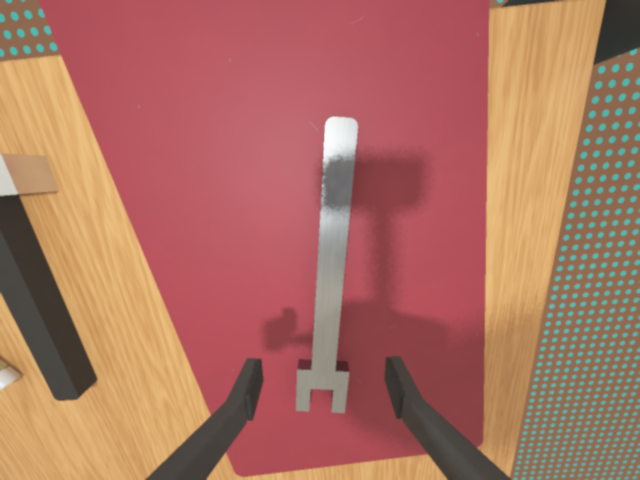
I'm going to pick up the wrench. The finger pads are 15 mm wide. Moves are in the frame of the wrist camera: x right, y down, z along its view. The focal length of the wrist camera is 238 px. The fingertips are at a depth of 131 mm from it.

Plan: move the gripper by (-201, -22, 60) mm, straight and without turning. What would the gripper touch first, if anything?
The hammer

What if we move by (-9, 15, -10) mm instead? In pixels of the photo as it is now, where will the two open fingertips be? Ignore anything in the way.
(240, 410) and (372, 408)

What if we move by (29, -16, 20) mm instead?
(316, 326) and (422, 325)

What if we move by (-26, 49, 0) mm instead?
(216, 458) and (337, 457)

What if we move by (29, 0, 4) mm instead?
(314, 365) and (433, 364)
